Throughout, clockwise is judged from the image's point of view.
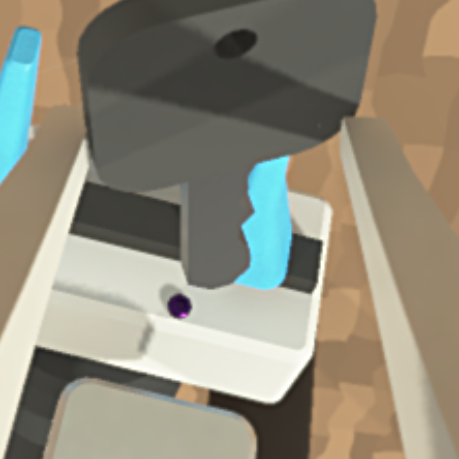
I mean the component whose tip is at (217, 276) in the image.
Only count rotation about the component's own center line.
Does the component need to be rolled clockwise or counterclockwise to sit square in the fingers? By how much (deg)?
clockwise, 19°
